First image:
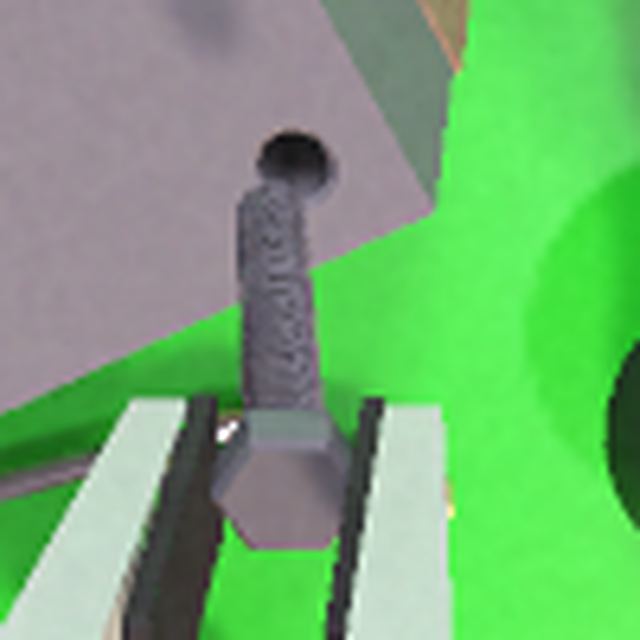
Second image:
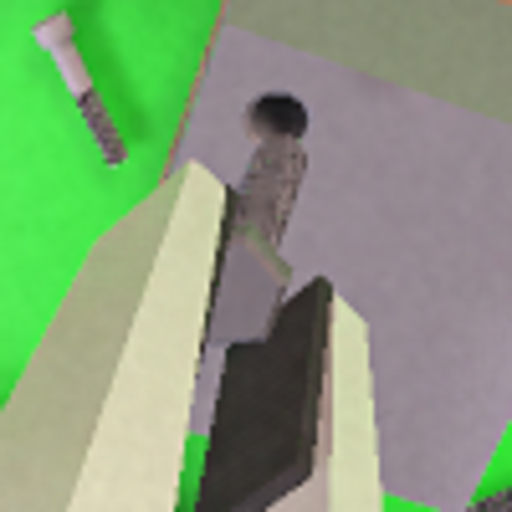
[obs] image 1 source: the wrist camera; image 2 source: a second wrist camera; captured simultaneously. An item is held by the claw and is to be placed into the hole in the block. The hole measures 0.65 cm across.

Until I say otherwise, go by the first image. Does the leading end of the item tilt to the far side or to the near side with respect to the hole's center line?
near side
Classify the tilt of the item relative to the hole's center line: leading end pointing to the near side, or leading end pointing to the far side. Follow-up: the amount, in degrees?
near side, 3°
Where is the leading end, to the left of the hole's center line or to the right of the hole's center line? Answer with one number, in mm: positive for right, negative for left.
-1
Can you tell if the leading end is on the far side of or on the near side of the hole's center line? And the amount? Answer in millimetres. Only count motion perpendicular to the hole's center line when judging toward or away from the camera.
far side, 1 mm
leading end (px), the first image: (271, 211)
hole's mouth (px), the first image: (292, 169)
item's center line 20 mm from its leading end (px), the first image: (278, 335)
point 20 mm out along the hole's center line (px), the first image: (264, 262)
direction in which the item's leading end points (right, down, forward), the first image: [-0.13, -0.51, 0.85]
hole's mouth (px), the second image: (279, 123)
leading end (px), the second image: (280, 159)
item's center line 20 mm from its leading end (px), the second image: (256, 217)
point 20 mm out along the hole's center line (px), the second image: (262, 205)
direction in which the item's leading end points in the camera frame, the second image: [0.04, -0.27, 0.96]
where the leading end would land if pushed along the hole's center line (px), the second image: (286, 126)
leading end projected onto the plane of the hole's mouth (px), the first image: (283, 173)
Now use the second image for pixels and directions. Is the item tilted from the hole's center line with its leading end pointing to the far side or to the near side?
far side
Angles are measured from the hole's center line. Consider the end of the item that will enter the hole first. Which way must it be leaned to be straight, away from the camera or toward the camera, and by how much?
Toward the camera, 9°
